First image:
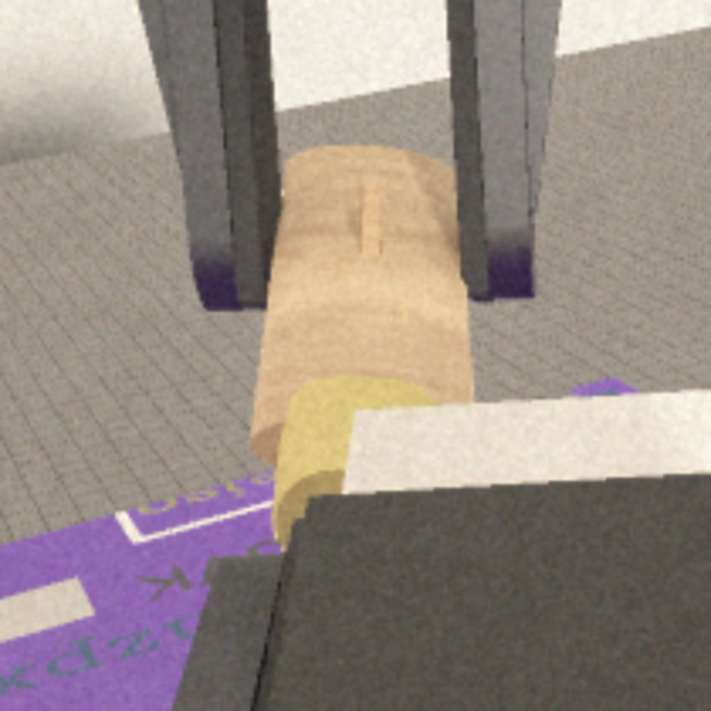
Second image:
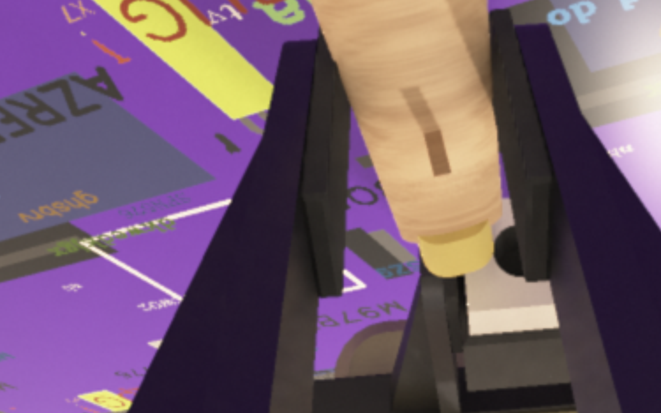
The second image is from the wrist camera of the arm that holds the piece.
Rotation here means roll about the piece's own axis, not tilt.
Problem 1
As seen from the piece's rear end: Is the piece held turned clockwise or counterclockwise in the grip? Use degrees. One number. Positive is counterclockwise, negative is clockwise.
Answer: 8.3
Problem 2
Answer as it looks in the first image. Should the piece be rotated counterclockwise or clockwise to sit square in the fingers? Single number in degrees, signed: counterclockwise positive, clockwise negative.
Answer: 8.3
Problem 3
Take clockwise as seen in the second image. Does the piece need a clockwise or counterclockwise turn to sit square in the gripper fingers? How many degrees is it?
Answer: Clockwise, 8.3°
